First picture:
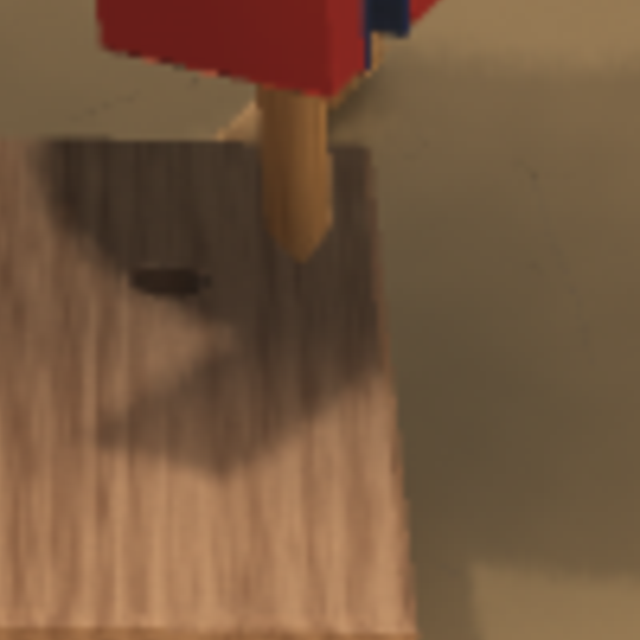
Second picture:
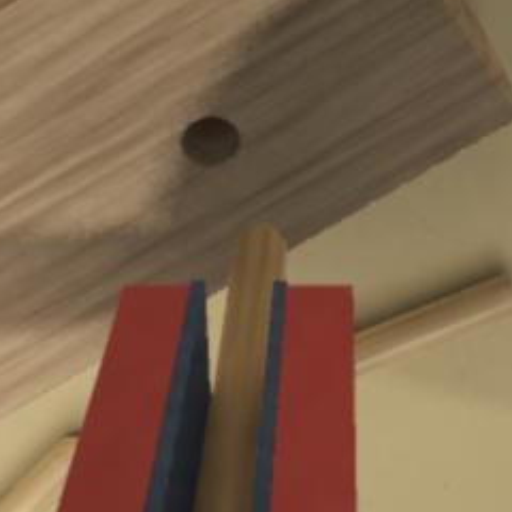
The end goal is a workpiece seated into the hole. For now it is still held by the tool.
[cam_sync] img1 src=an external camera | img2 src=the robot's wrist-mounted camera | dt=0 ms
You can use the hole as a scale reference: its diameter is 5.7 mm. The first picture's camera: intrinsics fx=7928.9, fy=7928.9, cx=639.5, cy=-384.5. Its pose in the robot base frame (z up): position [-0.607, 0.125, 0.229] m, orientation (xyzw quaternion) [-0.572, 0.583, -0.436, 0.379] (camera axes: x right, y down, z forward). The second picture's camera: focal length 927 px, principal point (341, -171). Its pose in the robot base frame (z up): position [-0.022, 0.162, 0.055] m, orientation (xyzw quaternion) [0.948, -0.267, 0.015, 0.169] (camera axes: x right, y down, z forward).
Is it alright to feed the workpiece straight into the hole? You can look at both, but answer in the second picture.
No. Tilt the workpiece's back end 7° right and 2° to the far side, pivoting on its tip. Shift the workpiece 5.0 mm left and 8.6 mm to the near side. Then push it straight in.
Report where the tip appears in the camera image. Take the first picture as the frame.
(300, 257)
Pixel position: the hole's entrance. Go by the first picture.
(168, 280)
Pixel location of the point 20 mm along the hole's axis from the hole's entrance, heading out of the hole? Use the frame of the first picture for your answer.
(177, 38)
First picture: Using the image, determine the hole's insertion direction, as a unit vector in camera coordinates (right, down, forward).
[-0.06, 0.94, 0.33]
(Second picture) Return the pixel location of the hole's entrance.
(211, 142)
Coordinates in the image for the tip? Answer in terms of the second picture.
(263, 227)
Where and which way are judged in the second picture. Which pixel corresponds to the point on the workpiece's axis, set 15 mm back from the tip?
(249, 351)
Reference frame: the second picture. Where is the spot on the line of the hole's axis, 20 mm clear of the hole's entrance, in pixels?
(207, 305)
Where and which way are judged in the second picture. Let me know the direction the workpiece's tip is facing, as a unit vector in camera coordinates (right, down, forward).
[0.00, -0.28, 0.96]
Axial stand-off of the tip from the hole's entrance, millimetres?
2.3 mm
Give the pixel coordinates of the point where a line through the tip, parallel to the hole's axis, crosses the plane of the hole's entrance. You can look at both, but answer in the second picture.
(262, 211)
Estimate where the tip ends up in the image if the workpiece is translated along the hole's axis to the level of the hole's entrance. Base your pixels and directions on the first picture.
(299, 285)
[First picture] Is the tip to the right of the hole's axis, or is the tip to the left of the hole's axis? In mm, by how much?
10.0 mm right
